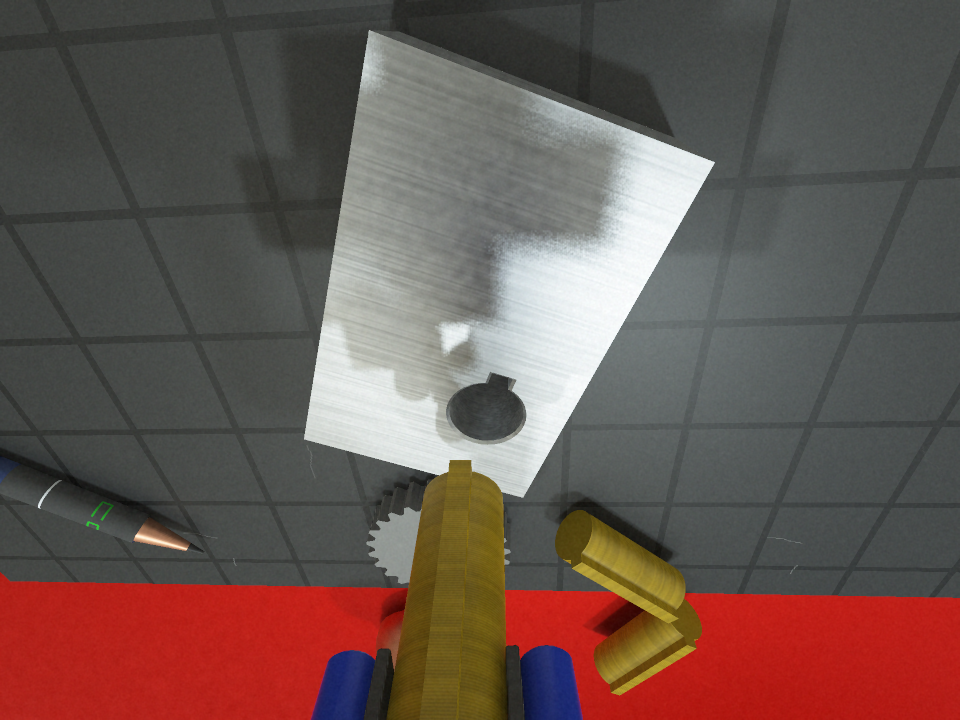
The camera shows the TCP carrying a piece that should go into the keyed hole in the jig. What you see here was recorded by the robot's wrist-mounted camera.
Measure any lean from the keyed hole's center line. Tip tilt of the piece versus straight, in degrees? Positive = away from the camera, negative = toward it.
+3°
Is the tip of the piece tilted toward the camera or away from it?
away
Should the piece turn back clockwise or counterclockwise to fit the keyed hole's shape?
clockwise
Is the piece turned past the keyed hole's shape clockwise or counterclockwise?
counterclockwise
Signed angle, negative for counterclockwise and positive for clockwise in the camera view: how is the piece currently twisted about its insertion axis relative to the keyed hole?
-20°
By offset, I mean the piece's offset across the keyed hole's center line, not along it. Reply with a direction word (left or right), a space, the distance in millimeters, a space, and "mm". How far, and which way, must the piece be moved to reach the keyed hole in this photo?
right 3.4 mm
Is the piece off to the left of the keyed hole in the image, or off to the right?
It's off to the left.
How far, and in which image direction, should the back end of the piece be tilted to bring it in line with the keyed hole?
2° to the left
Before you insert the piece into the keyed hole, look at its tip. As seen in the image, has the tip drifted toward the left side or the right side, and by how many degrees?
The left side, 2 degrees
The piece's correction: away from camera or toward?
Toward the camera.
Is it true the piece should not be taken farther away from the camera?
Yes
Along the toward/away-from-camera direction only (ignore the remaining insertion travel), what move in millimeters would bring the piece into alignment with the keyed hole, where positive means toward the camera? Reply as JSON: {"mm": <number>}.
{"mm": 9.3}
